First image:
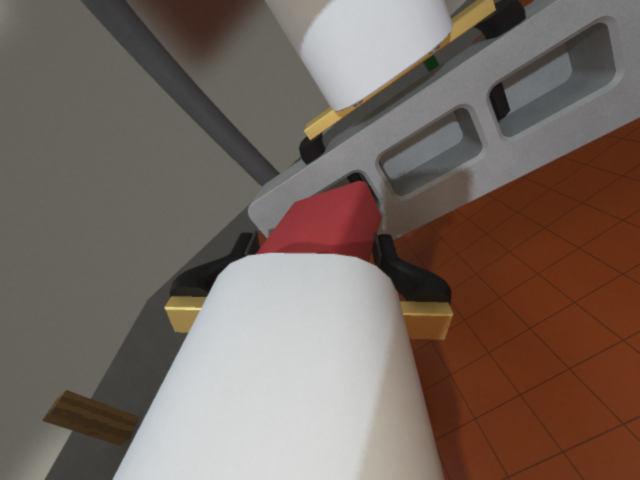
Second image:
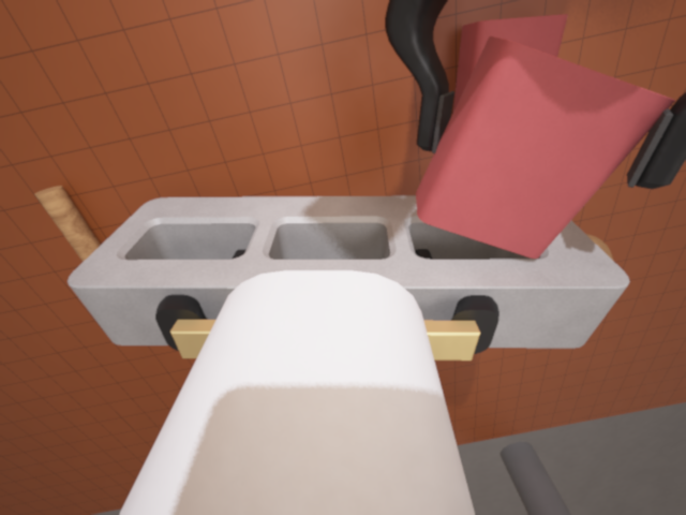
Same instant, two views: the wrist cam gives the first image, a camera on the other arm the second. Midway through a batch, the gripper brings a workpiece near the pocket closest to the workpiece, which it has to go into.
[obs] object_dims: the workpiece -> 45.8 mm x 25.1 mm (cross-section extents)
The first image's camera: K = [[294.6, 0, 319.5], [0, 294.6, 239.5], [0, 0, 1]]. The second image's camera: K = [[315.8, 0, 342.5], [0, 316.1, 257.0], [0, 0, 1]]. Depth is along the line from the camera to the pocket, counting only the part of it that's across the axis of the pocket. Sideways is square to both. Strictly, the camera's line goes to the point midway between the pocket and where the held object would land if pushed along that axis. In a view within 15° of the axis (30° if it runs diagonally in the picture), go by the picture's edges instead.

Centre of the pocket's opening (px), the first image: [335, 211]
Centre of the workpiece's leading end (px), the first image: [335, 211]
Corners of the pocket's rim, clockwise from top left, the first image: [288, 213], [359, 170], [383, 208], [314, 246]
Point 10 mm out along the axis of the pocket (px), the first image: [334, 219]
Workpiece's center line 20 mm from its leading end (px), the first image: [323, 233]
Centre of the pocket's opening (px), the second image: [471, 235]
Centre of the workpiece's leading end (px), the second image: [473, 222]
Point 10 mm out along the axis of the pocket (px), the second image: [477, 213]
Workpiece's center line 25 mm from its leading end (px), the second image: [514, 160]
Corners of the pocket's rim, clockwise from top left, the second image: [407, 218], [518, 217], [547, 255], [417, 256]
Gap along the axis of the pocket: 0.0076 m
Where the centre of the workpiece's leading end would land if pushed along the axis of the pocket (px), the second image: [469, 239]
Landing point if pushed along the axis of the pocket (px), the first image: [335, 205]
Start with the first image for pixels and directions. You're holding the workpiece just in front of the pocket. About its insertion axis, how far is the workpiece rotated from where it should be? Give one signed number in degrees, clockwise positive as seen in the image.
+8°
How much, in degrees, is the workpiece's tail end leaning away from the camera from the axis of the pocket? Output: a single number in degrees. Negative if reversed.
+9
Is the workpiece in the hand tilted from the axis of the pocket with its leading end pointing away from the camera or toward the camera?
Toward
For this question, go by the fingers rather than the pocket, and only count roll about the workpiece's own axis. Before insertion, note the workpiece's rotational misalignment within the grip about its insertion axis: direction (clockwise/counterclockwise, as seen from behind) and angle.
Counterclockwise, 27°
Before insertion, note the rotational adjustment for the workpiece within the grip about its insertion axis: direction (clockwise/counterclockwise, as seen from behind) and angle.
Clockwise, 27°
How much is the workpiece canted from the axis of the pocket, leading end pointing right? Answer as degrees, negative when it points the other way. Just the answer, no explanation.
+14
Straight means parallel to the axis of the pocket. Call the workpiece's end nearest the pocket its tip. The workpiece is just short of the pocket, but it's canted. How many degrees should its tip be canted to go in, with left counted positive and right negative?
+14°
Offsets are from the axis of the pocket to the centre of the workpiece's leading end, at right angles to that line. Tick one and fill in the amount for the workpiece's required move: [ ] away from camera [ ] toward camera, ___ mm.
Away from camera, 3.2 mm
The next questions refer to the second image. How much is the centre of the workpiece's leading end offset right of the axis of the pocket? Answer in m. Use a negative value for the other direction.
-0.0004
